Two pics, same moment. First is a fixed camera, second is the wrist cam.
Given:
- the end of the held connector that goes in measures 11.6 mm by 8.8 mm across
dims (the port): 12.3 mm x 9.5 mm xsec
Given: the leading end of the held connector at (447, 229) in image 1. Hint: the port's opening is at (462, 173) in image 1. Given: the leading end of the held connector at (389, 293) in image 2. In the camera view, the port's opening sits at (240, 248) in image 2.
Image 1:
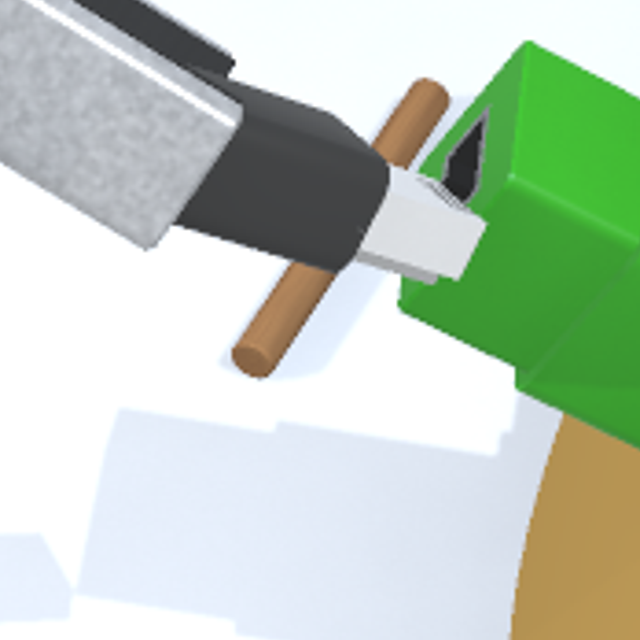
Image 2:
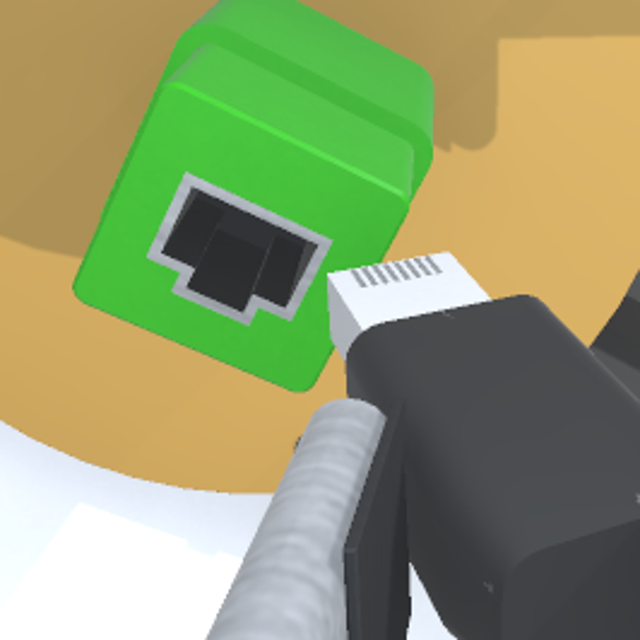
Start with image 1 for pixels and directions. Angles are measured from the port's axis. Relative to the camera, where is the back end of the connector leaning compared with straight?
Toward the camera
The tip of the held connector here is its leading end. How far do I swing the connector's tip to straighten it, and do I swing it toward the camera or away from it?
20°, toward the camera
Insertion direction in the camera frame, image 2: [-0.08, -0.38, 0.92]
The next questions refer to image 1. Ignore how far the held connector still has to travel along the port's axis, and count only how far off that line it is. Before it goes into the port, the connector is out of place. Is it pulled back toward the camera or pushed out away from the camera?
Pulled back
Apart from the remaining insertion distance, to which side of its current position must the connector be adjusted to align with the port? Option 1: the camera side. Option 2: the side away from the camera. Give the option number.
2
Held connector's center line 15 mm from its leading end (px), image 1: (334, 193)
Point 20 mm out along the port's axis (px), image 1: (299, 90)
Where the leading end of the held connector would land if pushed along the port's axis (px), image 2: (390, 282)
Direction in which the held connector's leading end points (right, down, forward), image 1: [0.65, 0.29, 0.70]
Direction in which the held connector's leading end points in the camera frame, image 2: [-0.43, -0.41, 0.81]
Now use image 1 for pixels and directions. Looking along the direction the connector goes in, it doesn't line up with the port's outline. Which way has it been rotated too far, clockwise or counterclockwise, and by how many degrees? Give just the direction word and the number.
counterclockwise 29
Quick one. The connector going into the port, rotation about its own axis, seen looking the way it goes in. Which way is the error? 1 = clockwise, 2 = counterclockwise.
2
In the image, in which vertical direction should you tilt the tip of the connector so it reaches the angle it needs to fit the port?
Down
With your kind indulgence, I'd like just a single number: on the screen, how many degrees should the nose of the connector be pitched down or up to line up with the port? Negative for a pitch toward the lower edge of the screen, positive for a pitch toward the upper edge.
-7°
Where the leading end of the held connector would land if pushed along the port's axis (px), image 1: (467, 239)
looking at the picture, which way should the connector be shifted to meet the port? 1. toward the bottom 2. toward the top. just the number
2
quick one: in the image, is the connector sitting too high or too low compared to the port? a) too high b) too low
b
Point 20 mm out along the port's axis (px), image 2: (193, 352)
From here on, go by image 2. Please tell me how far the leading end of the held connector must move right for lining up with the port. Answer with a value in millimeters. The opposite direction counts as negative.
-14.1
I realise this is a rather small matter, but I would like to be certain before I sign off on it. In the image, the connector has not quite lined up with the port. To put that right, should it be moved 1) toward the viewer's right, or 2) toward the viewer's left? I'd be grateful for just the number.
2
